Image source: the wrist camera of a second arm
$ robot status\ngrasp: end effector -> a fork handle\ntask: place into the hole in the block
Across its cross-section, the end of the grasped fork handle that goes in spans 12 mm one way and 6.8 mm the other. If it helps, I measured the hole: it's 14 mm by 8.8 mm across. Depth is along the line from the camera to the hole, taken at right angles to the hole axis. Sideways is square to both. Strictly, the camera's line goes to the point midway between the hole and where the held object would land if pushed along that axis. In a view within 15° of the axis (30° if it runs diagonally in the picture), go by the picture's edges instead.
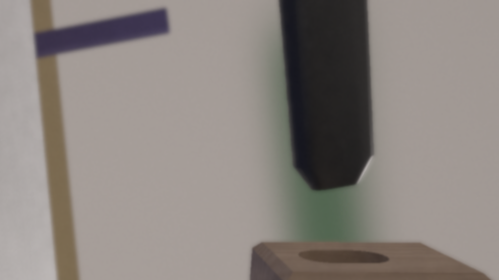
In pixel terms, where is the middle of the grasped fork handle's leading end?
(334,185)
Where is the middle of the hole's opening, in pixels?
(343,256)
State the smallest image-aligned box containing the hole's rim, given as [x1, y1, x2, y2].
[298, 250, 389, 263]
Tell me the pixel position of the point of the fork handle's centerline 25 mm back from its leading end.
(323,14)
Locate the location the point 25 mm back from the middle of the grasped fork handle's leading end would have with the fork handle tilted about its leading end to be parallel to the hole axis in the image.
(352,11)
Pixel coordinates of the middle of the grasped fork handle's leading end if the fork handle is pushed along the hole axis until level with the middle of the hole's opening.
(326,257)
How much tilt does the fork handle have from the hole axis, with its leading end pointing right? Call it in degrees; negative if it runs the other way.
8.9
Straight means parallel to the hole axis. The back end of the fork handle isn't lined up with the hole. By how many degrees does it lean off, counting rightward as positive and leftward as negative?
-8.9°
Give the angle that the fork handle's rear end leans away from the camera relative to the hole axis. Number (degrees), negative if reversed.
-6.0
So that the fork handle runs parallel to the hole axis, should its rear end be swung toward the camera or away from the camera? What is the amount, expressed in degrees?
Away, 6.0 degrees
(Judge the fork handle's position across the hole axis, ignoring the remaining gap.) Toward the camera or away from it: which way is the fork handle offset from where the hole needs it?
Toward
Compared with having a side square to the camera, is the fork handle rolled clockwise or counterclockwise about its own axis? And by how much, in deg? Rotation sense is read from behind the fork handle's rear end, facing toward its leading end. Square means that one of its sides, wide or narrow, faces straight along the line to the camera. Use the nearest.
Counterclockwise, 17.6 degrees
